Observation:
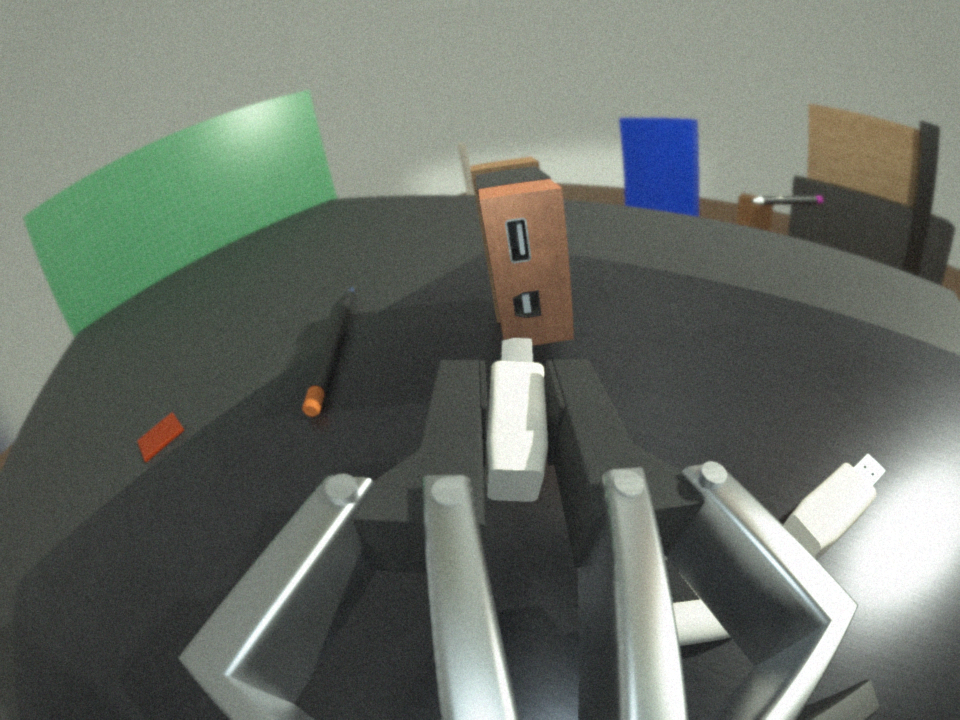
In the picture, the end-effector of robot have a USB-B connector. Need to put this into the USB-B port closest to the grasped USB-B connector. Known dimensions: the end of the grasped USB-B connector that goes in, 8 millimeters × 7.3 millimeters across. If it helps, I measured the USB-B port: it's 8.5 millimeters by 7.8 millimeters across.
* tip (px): (516, 349)
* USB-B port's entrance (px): (526, 305)
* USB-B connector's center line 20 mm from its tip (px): (515, 409)
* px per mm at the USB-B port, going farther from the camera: 2.8
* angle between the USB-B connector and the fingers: 11°
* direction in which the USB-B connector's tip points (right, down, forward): [0.06, -0.68, 0.73]
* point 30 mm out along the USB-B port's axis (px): (541, 357)
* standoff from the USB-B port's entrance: 28.0 mm
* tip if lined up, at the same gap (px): (540, 352)
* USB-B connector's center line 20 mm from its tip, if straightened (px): (524, 399)
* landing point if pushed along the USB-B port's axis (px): (507, 301)
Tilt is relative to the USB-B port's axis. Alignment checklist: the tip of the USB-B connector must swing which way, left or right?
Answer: left
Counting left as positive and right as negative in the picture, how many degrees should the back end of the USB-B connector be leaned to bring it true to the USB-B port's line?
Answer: -7°
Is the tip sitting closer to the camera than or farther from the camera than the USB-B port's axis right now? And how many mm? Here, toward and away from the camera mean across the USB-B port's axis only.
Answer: 2.7 mm closer
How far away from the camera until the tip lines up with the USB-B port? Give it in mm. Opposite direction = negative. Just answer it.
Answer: 2.7
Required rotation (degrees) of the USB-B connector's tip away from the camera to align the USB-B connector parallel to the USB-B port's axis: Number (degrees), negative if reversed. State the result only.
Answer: 7
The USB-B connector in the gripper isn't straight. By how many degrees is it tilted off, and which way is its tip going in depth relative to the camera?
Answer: 7°, tip toward the camera
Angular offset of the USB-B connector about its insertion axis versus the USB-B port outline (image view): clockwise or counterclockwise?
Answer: clockwise
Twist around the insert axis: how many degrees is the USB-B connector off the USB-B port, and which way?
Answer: 10°, clockwise
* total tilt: 10°
